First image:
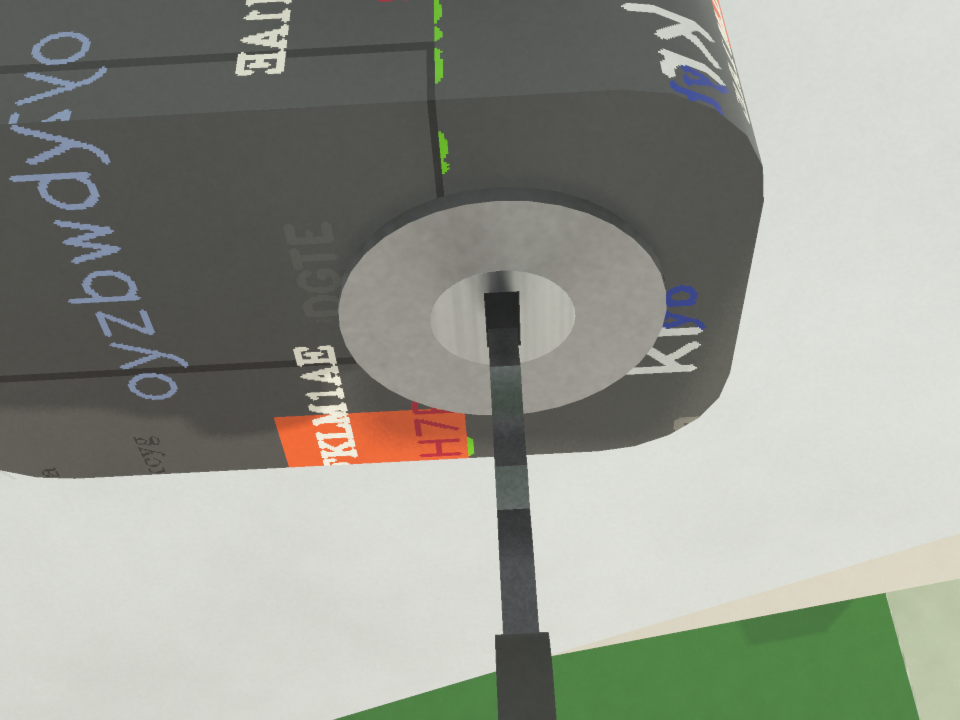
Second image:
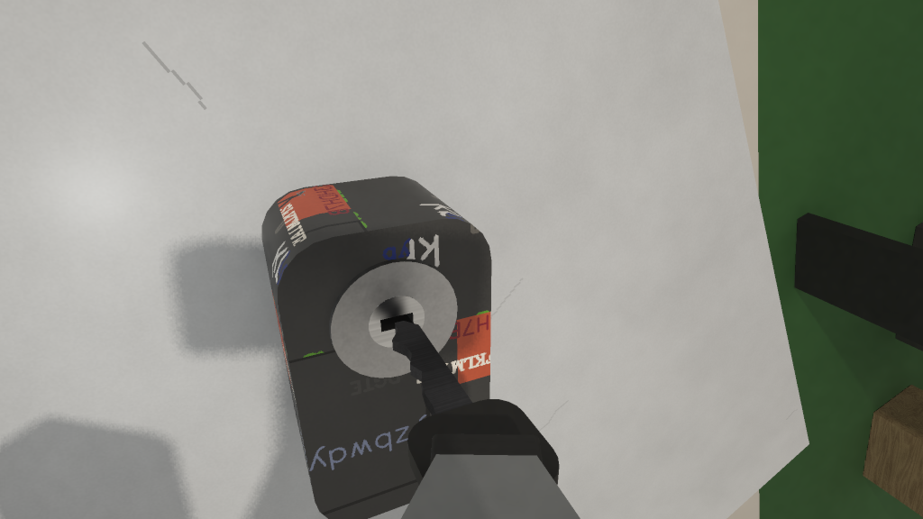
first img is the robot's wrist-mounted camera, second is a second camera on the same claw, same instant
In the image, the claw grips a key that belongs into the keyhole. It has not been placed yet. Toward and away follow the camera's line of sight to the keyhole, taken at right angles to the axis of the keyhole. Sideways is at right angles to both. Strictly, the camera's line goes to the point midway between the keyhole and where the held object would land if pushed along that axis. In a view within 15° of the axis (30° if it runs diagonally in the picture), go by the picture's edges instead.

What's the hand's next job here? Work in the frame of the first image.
It's lined up and straight, so slide it straight in.
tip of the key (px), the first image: (502, 335)
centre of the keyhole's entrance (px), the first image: (502, 319)
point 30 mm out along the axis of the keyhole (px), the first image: (520, 628)
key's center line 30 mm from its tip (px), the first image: (521, 652)
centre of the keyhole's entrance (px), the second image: (397, 322)
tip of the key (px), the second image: (399, 326)
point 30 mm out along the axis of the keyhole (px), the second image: (448, 404)
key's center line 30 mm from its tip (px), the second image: (452, 412)
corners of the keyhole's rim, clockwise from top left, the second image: (380, 319), (412, 312), (413, 324), (381, 331)
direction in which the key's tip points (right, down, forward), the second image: [-0.40, -0.38, 0.83]
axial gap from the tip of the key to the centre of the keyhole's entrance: 2.0 mm
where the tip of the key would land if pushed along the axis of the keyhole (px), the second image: (396, 322)
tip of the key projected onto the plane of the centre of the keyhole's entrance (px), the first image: (501, 318)
